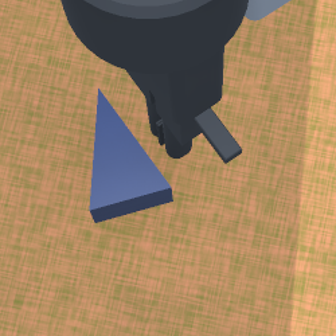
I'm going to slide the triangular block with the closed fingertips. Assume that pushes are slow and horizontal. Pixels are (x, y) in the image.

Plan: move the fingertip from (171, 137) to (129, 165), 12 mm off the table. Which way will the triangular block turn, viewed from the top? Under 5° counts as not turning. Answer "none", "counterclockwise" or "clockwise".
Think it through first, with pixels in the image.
In the image, it goes mostly left.
The center of mass is at (121, 168).
The push's line passes through the center of mass.
Pushing left, through the center of mass, slides it with almost no turn.
Answer: none
